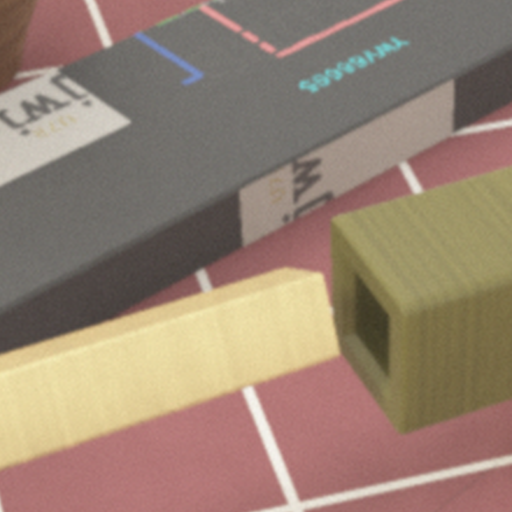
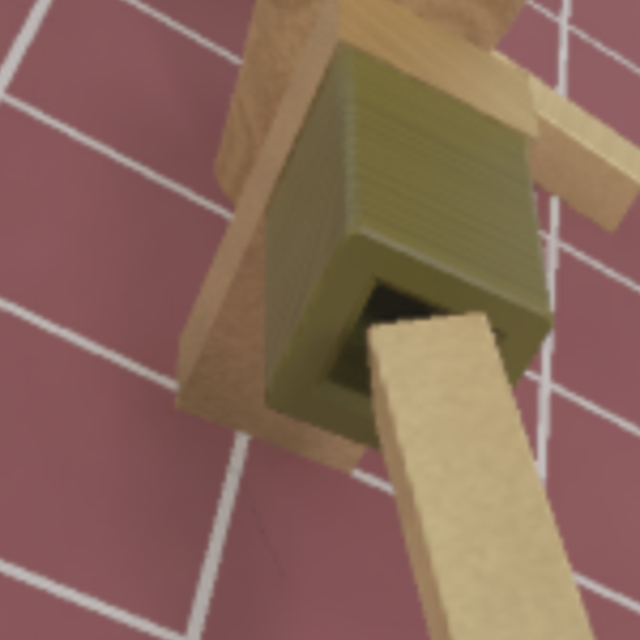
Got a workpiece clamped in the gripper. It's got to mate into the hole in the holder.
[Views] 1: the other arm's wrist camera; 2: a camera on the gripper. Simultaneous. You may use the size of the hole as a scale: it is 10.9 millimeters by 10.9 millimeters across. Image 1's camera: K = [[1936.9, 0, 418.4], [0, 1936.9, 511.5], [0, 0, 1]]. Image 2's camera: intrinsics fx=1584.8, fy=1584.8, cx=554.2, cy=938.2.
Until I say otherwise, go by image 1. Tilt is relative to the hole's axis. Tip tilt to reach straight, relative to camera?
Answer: 7° toward the camera.
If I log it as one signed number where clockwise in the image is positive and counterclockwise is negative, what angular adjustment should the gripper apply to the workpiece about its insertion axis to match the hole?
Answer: 29°
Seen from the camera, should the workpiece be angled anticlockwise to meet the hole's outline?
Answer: No
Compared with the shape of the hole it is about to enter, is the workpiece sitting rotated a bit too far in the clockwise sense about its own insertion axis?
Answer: No
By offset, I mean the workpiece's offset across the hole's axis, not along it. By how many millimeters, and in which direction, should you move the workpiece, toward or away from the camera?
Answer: 3 mm away from the camera
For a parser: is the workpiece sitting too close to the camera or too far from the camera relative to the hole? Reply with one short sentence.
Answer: It is too close to the camera.
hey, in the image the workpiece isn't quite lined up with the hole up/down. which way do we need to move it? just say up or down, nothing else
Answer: down
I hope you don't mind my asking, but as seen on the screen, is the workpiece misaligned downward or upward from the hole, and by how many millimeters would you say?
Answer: Upward, 4 mm
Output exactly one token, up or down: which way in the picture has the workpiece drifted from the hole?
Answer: up
